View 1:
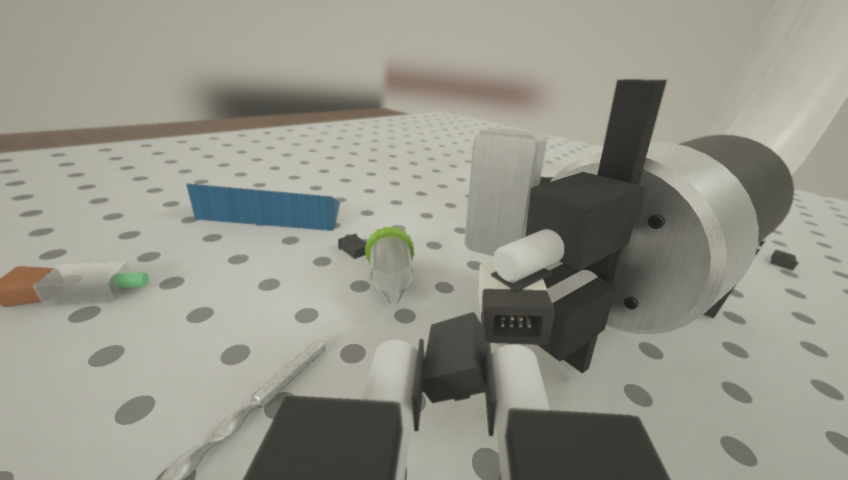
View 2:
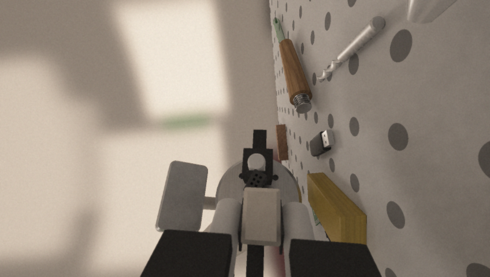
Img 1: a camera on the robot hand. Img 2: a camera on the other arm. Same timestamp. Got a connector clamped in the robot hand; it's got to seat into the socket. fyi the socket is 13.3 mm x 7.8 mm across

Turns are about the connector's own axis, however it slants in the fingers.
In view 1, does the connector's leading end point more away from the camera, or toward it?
Away
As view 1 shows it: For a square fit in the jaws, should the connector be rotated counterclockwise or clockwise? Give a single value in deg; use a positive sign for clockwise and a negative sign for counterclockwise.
+27
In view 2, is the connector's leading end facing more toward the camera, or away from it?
Toward
